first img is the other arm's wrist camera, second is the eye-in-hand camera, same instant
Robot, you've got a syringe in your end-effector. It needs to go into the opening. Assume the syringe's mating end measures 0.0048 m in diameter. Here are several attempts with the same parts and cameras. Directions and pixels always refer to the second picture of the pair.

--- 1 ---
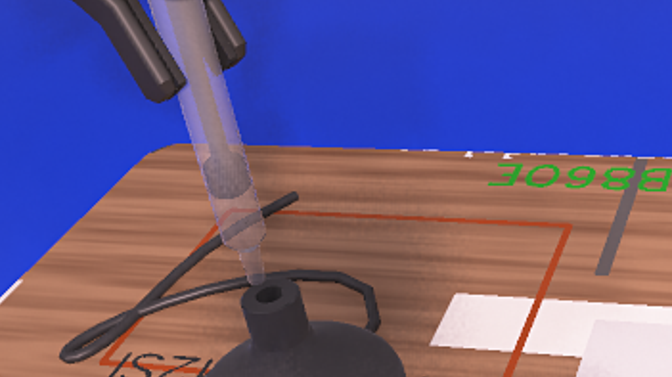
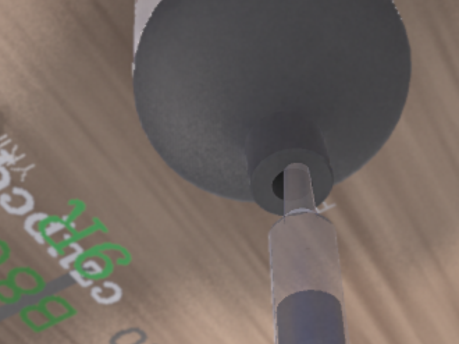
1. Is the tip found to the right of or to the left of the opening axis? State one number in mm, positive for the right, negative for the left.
1.1
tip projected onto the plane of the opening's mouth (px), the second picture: (294,163)
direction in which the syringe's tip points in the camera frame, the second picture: [0.01, -0.76, 0.65]
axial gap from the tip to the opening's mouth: 2.3 mm

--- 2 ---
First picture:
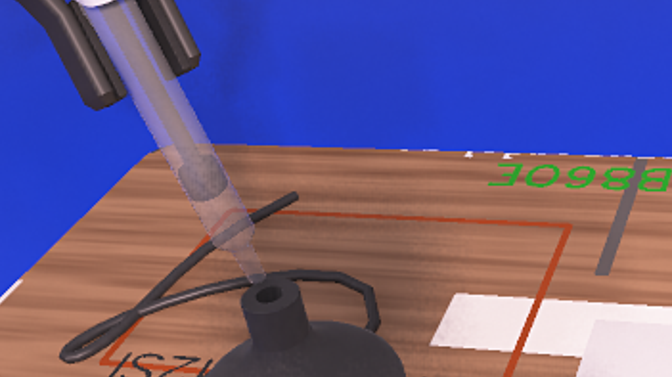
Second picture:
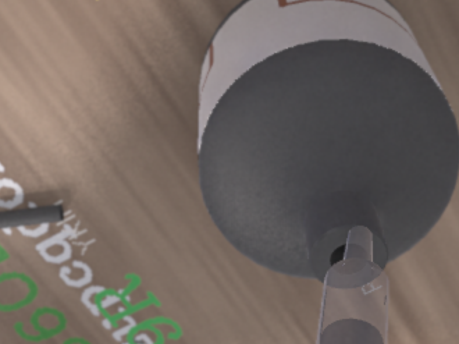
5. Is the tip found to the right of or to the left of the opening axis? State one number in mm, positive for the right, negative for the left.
2.7
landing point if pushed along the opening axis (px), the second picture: (358,230)
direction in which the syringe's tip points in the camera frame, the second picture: [0.19, -0.58, 0.79]
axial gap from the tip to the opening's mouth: 1.5 mm
